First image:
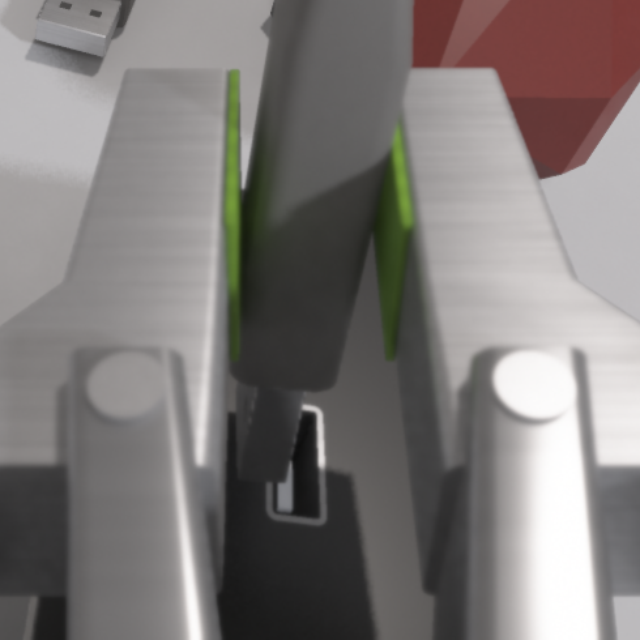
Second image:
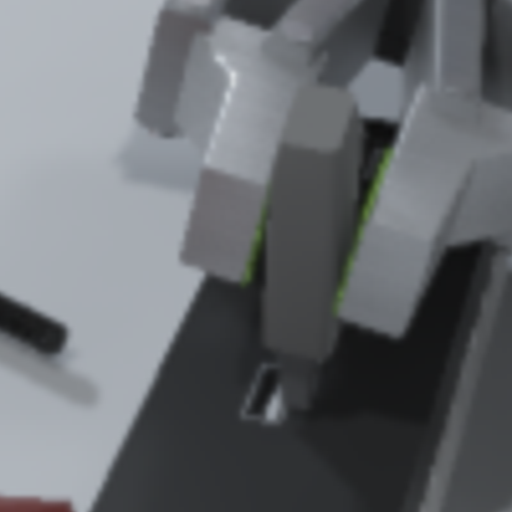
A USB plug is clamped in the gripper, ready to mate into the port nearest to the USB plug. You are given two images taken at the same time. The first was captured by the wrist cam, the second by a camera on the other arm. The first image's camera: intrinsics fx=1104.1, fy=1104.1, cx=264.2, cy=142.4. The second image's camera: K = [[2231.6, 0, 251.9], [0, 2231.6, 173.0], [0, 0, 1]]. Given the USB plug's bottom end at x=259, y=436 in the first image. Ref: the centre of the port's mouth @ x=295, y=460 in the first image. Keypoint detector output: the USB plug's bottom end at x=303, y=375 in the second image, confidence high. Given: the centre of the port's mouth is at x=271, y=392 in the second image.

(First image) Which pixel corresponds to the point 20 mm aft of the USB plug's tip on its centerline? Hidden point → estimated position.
x=293, y=266
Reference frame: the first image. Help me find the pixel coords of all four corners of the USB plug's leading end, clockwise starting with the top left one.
x=235, y=391, x=279, y=395, x=286, y=485, x=237, y=482
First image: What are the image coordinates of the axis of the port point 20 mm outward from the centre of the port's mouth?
x=351, y=334
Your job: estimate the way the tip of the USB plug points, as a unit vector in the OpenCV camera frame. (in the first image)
[-0.15, 0.87, 0.48]
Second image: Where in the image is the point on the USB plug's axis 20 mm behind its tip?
x=309, y=277
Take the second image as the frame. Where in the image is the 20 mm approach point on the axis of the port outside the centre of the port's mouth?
x=272, y=273
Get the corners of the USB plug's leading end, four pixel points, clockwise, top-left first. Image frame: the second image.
x=297, y=341, x=329, y=347, x=309, y=411, x=277, y=405
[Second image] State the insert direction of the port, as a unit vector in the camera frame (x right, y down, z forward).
[0.00, 0.85, 0.52]
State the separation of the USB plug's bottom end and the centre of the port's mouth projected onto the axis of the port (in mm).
4
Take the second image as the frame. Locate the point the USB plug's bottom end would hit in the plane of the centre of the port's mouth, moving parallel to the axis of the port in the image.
x=303, y=396
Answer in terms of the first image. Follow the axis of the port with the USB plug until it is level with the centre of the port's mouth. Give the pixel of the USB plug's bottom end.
x=251, y=456
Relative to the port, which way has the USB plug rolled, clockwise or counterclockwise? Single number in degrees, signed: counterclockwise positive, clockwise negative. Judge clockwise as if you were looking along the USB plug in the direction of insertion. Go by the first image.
0
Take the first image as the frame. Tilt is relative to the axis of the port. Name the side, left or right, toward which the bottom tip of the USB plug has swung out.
right
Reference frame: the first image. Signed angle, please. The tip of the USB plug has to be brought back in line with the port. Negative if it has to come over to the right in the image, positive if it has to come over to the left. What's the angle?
8°
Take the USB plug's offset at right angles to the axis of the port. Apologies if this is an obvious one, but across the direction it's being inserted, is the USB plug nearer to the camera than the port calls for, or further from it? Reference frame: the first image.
nearer
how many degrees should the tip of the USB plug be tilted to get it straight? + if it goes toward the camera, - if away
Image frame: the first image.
-10°
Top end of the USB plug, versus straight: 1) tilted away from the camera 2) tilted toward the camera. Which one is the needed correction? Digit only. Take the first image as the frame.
2
